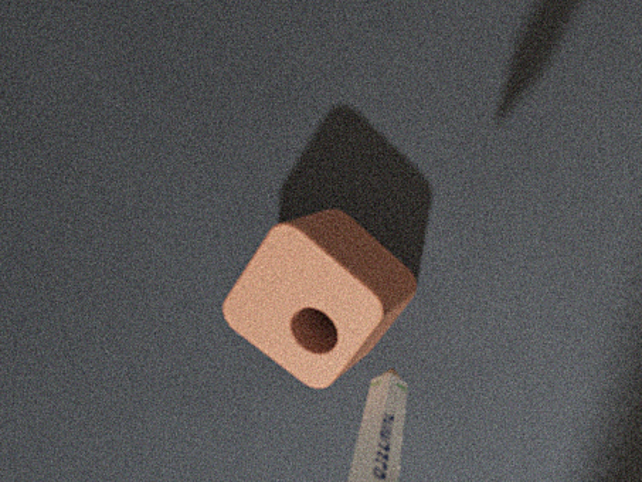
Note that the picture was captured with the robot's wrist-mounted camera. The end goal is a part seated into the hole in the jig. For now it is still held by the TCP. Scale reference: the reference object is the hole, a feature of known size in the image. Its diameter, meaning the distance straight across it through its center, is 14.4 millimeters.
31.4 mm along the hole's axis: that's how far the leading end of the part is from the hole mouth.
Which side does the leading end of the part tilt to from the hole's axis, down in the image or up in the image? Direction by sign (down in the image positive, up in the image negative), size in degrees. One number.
0

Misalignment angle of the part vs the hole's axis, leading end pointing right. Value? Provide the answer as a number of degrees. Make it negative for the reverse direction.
-16

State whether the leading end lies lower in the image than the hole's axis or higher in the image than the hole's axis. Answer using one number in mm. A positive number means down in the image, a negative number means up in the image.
1.8

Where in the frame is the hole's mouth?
(314, 330)

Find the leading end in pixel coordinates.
(392, 369)

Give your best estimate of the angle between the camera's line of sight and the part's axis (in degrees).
19

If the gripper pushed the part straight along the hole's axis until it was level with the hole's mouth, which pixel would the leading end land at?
(427, 337)

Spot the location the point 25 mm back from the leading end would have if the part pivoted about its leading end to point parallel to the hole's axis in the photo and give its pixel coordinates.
(357, 403)

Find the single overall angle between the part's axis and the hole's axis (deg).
16
